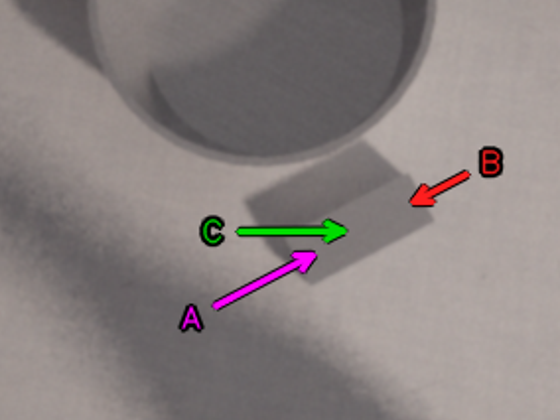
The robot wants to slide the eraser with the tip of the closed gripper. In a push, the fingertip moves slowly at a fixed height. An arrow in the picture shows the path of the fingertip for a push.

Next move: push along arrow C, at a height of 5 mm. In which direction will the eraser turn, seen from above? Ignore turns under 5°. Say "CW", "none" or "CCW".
CCW
